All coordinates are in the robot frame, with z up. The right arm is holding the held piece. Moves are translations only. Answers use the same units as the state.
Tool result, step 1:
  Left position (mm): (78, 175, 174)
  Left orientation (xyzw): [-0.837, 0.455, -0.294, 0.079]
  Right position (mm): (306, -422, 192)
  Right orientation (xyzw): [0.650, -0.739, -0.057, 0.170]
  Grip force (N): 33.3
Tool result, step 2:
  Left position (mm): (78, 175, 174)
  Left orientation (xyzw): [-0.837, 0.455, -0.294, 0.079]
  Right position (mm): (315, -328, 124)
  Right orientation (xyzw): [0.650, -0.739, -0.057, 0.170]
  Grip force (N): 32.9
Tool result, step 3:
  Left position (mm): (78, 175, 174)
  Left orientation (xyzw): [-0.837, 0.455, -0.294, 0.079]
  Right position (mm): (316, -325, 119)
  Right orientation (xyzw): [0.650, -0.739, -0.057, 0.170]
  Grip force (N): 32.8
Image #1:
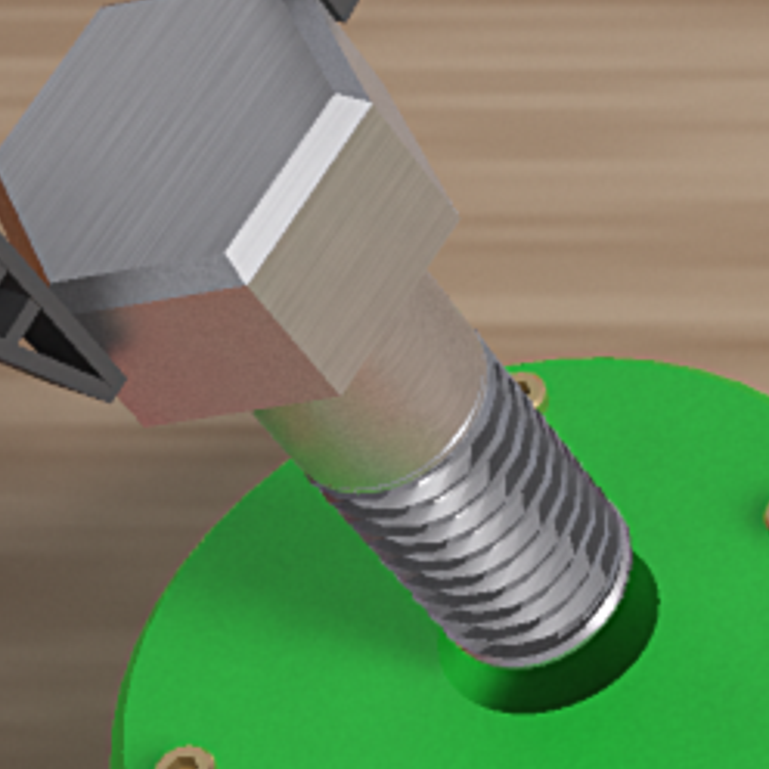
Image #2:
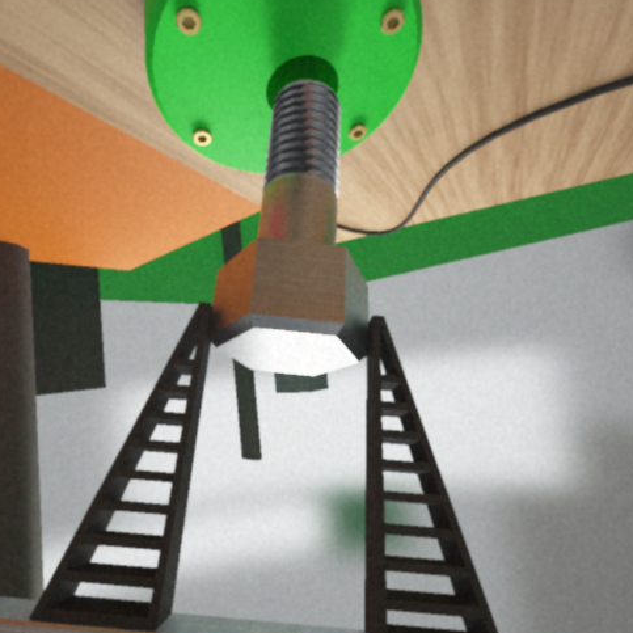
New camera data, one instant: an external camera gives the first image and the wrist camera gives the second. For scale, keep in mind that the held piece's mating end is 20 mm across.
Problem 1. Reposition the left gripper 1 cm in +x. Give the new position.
(88, 175, 174)
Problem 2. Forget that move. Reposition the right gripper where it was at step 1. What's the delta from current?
(-10, -97, 73)
